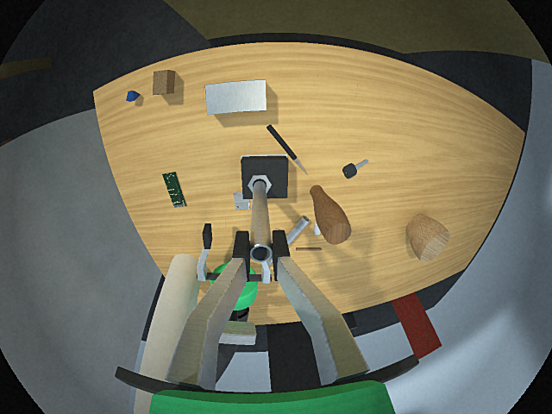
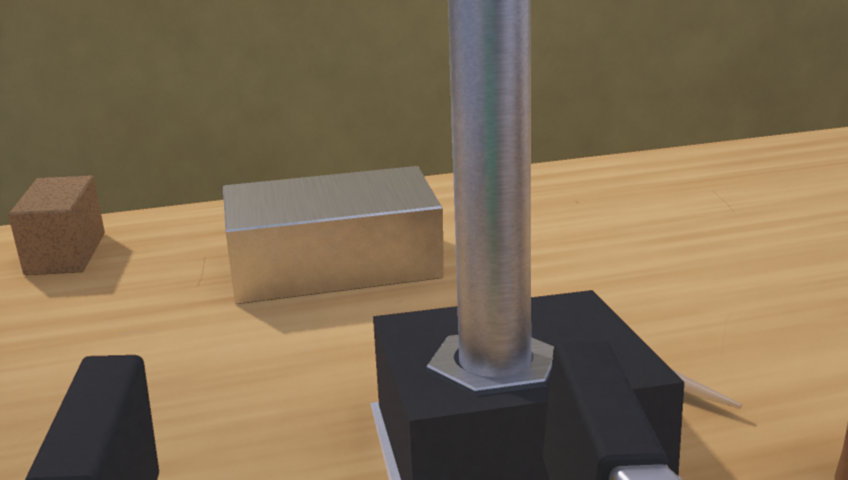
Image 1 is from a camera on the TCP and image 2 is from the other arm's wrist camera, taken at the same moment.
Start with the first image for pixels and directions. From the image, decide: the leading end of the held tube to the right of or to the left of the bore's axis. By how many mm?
left, 0.2 mm
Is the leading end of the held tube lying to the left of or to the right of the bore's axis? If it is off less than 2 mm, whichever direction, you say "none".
none
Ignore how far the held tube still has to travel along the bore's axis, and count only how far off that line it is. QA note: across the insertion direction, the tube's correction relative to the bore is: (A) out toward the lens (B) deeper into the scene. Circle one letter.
A
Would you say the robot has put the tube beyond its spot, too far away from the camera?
Yes
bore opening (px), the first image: x=259, y=185
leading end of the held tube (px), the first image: x=259, y=186
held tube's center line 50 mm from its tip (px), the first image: x=259, y=202
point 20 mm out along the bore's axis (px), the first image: x=259, y=190
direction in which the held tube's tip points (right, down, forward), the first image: [-0.08, -0.43, 0.90]
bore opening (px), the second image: x=493, y=356
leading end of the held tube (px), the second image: x=495, y=359
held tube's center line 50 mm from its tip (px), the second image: x=491, y=148
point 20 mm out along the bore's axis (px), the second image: x=492, y=276
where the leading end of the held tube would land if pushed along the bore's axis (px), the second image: x=495, y=360
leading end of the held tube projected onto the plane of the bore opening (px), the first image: x=259, y=186
